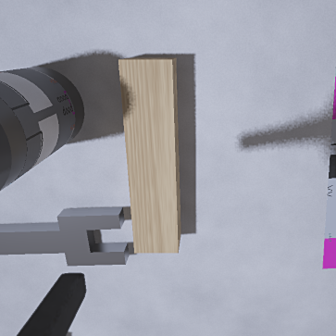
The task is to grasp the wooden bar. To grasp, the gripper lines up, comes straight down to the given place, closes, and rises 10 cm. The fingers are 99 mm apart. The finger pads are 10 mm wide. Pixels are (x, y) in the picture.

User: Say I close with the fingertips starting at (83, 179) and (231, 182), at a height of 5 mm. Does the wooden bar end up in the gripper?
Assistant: Yes.
